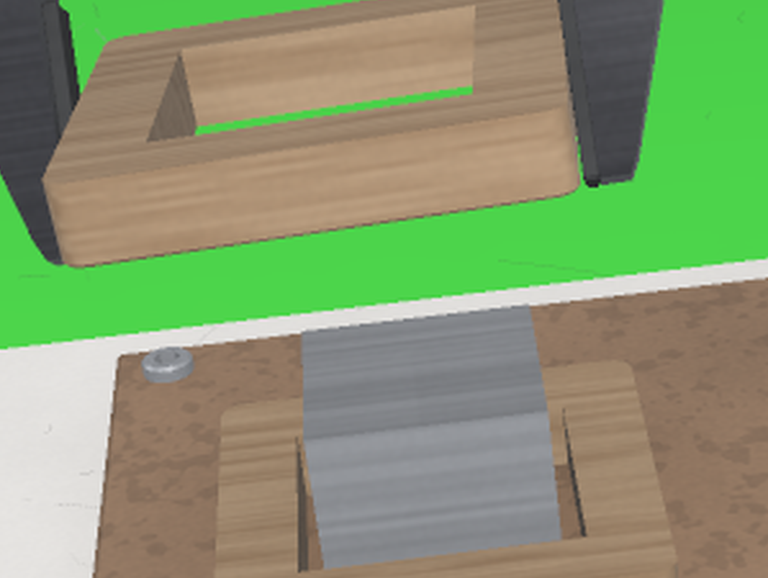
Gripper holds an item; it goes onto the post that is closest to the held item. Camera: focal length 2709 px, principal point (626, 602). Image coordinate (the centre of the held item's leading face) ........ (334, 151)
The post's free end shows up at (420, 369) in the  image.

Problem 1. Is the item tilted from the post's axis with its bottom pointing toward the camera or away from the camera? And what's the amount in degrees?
Toward, 5°
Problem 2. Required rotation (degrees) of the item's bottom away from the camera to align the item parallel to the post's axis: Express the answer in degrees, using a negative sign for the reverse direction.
5
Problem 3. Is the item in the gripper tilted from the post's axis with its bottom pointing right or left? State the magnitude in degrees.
Right, 3°
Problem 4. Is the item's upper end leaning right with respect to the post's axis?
No
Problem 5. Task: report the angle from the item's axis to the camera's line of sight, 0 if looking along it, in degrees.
73°
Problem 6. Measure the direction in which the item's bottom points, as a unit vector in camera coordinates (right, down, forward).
[0.14, 0.88, 0.46]
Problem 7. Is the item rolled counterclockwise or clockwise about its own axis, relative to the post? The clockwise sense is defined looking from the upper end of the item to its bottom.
Clockwise
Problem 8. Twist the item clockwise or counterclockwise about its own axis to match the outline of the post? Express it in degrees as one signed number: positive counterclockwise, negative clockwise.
3
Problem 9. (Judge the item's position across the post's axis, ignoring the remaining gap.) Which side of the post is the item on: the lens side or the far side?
the lens side
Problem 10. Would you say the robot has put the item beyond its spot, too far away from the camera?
No
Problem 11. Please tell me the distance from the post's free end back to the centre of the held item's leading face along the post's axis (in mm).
22.8 mm
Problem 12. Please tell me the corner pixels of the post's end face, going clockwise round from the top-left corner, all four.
(301, 331), (529, 304), (548, 411), (303, 440)
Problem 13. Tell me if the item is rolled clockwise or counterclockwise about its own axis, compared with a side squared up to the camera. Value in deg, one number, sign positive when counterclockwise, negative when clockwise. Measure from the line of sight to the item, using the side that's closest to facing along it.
-7
